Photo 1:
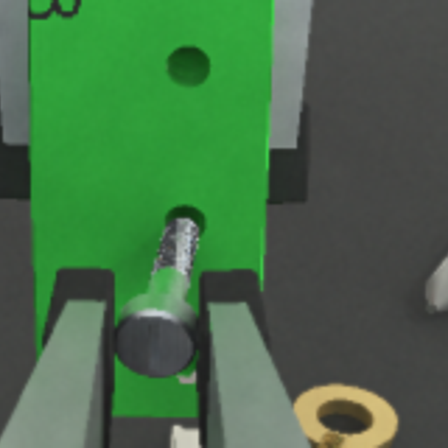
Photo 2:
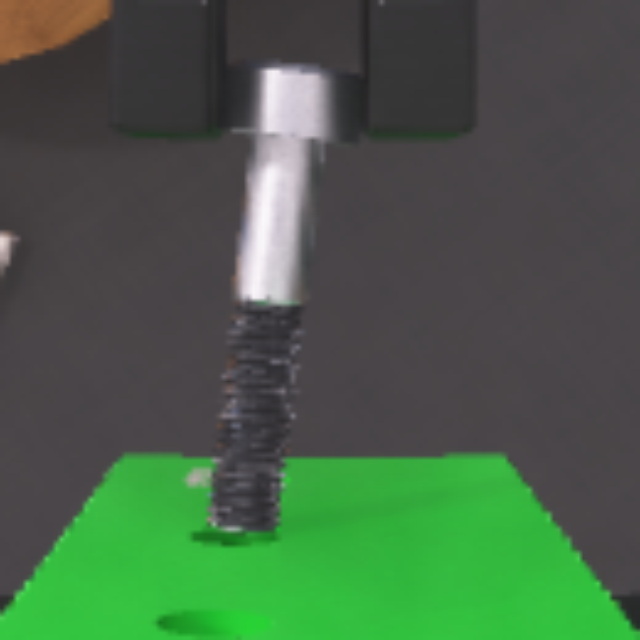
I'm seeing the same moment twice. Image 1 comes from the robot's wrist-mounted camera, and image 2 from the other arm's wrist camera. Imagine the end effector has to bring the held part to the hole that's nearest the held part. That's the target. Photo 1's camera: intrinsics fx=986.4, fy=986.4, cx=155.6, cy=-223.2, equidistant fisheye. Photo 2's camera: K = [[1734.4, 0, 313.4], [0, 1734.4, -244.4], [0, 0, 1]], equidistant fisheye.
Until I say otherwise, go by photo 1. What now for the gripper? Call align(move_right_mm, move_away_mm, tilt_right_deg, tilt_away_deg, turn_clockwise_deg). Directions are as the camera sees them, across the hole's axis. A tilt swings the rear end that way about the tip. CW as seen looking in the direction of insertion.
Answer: align(0.5, -1.1, 7, 1, 0)
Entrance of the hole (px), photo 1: (184, 223)
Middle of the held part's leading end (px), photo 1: (181, 232)
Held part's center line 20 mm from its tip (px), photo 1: (164, 301)
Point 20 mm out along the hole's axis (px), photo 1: (188, 293)
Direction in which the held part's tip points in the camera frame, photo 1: [0.12, 0.01, 0.99]
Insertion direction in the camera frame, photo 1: [0.01, 0.00, 1.00]
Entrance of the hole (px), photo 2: (234, 536)
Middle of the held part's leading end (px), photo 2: (242, 527)
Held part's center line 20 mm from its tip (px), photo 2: (278, 229)
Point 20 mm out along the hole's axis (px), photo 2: (235, 234)
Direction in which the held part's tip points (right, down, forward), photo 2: [-0.12, 0.96, -0.24]
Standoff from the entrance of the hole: 0 mm
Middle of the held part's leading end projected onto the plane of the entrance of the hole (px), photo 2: (242, 533)
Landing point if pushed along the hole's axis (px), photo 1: (181, 231)

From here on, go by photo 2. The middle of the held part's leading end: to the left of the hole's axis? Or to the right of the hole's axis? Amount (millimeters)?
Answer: 0 mm
